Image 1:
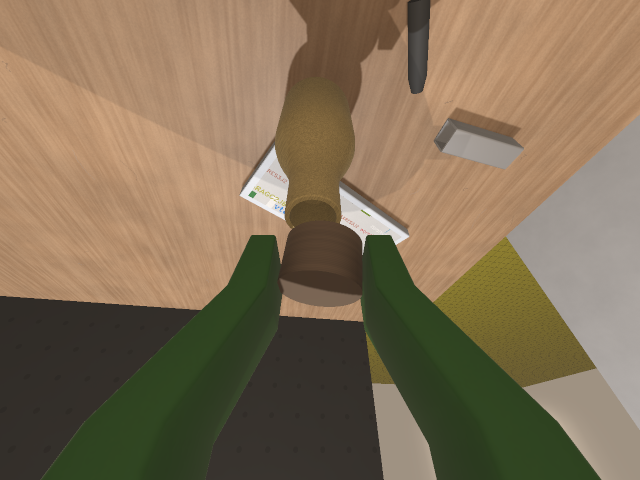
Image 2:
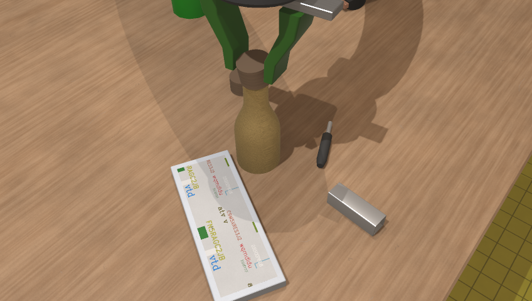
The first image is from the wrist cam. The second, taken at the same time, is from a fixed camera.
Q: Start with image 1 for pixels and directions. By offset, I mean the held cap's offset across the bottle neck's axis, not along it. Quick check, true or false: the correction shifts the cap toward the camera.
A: True
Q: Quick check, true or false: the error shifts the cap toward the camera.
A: False
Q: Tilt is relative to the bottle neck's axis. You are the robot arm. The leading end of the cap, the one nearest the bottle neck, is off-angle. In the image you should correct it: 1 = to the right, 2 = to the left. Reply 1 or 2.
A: 2
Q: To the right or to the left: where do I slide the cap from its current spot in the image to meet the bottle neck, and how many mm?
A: To the left, 4.0 mm
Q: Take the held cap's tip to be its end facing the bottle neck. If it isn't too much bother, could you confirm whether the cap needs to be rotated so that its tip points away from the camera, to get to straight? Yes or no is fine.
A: Yes
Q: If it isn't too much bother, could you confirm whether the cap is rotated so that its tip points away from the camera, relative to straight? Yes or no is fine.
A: No
